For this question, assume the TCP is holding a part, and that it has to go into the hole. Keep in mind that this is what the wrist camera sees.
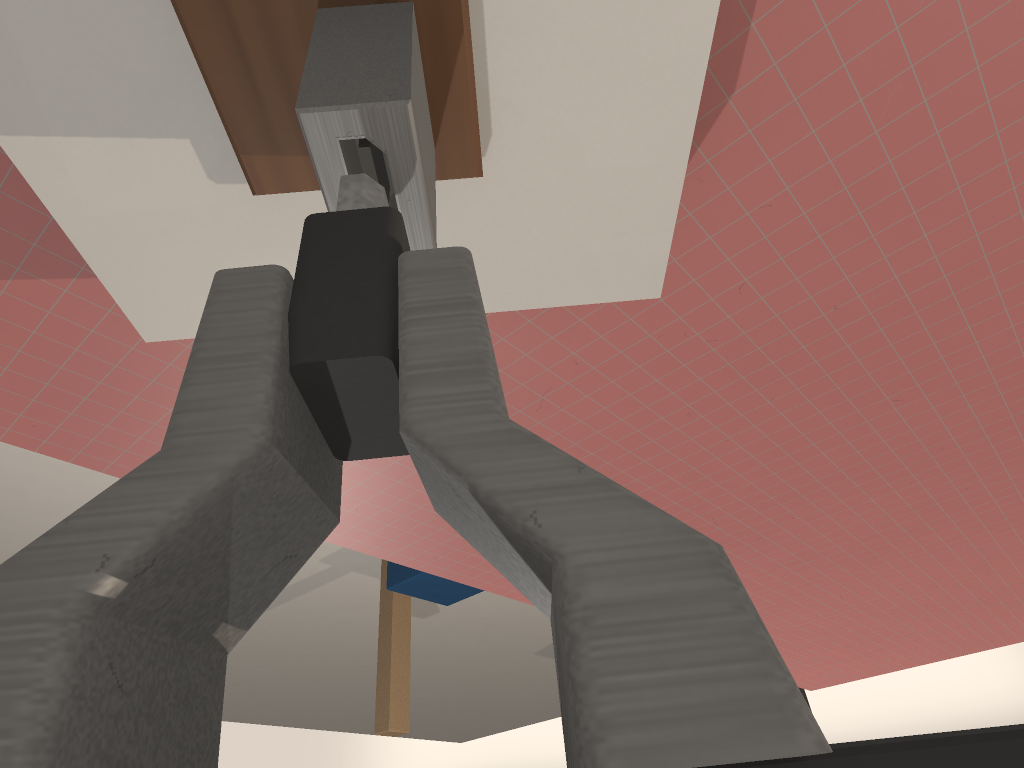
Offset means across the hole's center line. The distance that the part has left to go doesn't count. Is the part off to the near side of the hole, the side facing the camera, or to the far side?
far
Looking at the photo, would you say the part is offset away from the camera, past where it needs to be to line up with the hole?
Yes
